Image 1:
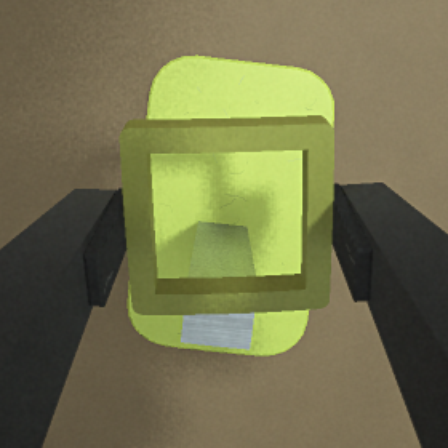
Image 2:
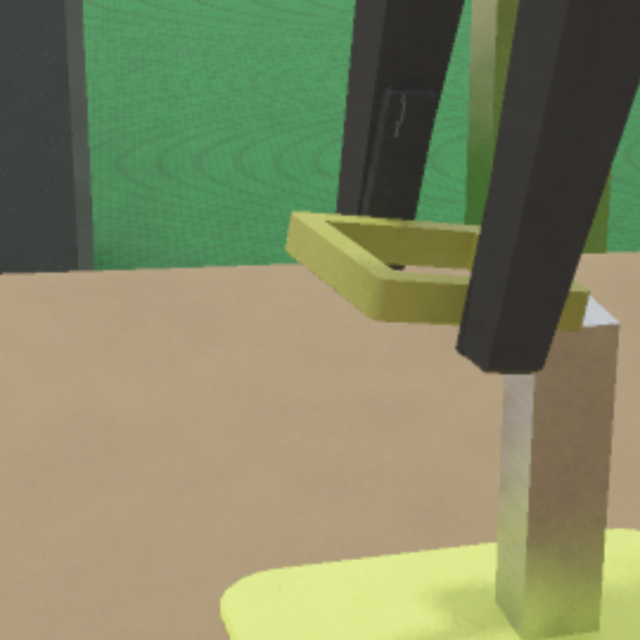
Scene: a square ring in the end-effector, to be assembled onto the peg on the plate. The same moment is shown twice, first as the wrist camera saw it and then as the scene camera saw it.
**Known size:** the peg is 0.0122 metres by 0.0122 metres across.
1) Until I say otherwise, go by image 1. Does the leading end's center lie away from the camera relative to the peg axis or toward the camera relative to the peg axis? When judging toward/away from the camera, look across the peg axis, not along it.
toward

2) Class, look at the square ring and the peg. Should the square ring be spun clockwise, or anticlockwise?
clockwise

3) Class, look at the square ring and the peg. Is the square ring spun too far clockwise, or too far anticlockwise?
anticlockwise

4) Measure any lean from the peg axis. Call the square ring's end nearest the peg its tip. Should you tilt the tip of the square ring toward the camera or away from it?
away

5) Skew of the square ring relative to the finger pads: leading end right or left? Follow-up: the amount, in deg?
left, 2°

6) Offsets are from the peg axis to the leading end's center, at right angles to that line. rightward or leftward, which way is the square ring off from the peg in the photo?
rightward

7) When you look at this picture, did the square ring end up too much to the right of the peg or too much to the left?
right

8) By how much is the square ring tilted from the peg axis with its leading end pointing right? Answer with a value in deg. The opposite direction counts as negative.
-1

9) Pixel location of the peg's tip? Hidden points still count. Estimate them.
(219, 315)

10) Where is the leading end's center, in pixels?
(228, 212)

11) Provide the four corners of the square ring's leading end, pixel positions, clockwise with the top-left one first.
(123, 119), (327, 114), (323, 291), (136, 297)

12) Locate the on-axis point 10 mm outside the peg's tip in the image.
(218, 337)

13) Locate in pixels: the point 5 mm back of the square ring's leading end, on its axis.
(229, 224)

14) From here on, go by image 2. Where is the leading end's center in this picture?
(429, 290)

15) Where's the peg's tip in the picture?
(562, 311)

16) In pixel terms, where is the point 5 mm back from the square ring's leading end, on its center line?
(436, 255)

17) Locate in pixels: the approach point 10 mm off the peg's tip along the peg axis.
(566, 244)

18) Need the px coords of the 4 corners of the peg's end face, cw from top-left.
(507, 300), (587, 293), (619, 323), (536, 330)

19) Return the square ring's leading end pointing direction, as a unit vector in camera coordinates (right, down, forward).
[-0.17, 0.94, 0.29]

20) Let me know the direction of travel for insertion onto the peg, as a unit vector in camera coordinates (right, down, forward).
[0.00, 0.92, 0.38]

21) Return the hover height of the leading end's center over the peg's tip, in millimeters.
5.3 mm

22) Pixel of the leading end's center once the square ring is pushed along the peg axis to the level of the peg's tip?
(428, 325)

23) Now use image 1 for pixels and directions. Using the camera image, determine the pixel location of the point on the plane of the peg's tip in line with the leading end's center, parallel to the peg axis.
(227, 206)
